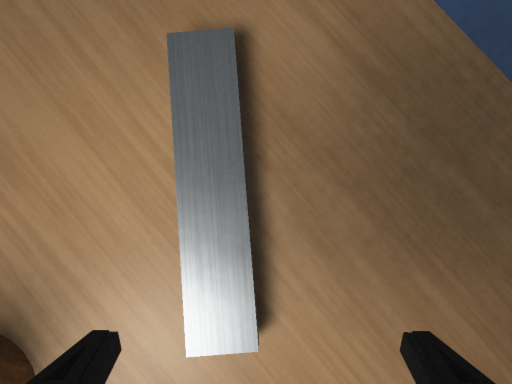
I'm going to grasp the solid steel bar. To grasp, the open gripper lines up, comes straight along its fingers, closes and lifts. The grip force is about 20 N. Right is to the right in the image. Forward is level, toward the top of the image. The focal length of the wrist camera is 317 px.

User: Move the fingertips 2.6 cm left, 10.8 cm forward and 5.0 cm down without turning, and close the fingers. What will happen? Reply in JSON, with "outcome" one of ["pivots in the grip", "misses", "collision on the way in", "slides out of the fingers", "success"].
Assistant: {"outcome": "misses"}

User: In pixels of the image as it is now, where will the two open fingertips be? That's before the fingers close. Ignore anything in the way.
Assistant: [118, 44] and [282, 43]

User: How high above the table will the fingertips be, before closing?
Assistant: 3.8 cm

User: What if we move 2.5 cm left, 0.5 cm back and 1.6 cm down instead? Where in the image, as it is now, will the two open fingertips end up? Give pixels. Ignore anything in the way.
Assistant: [62, 335] and [297, 336]

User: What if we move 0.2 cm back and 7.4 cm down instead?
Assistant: [185, 285] and [334, 285]
